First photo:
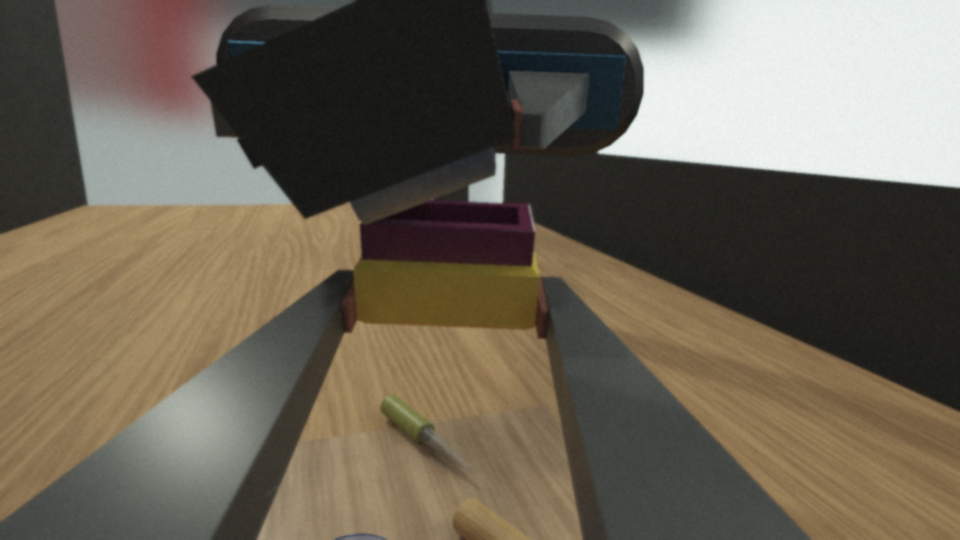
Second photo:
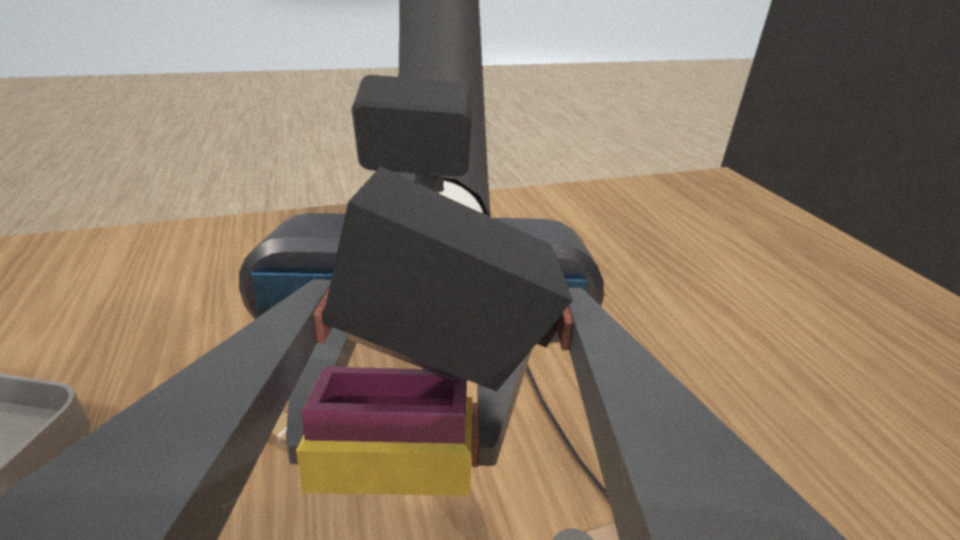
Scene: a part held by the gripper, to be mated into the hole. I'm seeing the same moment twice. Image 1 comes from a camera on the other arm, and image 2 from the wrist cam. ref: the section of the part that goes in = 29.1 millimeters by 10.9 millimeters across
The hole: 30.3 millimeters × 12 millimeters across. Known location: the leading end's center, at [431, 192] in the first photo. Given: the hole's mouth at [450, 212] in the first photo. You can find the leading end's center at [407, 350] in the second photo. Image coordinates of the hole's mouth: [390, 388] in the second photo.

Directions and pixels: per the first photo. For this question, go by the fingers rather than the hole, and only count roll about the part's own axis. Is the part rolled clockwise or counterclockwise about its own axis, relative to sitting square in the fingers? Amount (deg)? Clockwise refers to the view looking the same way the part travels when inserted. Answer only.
0 deg
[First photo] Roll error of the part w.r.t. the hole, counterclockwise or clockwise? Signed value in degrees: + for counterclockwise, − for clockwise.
0
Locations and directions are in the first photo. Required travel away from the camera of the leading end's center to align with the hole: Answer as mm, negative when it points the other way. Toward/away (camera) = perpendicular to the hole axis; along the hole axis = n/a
6
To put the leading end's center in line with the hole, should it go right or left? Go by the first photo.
Right
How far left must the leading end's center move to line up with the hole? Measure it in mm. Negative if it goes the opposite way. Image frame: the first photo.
-4
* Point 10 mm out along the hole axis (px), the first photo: [451, 167]
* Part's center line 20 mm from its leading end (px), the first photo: [388, 96]
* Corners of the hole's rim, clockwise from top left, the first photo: [386, 201], [517, 206], [520, 225], [376, 219]
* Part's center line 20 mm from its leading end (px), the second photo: [440, 282]
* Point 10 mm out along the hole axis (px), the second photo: [388, 352]
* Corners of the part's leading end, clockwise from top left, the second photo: [358, 318], [460, 359], [458, 382], [348, 339]
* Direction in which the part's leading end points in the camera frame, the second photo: [-0.43, 0.84, 0.34]
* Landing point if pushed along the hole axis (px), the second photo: [408, 372]
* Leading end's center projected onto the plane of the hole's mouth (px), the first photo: [431, 222]
